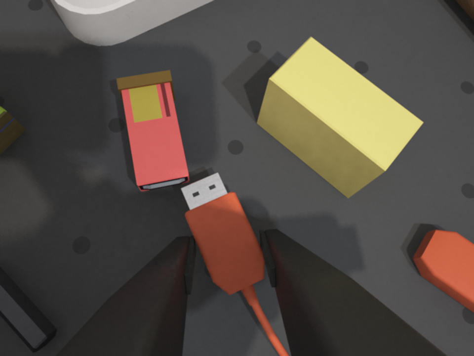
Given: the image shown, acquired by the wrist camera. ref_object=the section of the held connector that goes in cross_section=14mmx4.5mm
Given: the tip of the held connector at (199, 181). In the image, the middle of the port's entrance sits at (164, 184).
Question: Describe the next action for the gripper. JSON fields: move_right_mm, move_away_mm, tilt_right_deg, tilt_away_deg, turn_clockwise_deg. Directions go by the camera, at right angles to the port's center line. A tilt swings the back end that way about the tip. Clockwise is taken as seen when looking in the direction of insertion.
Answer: {"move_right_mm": -12.3, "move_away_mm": -0.1, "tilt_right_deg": -12, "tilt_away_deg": -1, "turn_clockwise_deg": 3}
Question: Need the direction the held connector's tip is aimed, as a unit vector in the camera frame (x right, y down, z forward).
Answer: [-0.42, -0.88, 0.22]
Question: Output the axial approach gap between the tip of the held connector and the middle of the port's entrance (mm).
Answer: 2 mm
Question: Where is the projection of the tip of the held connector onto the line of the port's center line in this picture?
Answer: (165, 188)
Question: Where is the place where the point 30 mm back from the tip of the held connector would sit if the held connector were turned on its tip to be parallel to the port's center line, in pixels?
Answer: (217, 265)
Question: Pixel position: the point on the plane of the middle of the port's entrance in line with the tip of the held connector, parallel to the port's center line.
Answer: (198, 177)
